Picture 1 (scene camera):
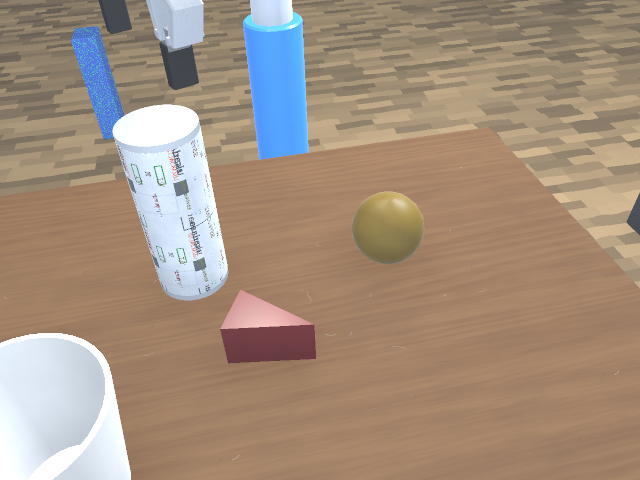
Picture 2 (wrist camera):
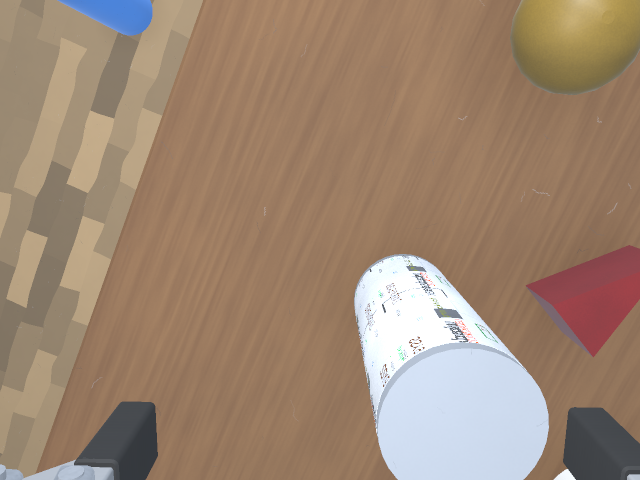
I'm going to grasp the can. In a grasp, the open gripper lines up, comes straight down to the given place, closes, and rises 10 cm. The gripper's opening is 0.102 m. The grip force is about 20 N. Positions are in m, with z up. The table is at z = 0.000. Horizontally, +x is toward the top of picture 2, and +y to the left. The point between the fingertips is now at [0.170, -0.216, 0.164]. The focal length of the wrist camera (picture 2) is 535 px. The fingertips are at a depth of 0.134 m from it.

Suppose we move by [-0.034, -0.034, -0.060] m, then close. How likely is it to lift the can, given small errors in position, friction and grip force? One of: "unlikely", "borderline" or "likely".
borderline
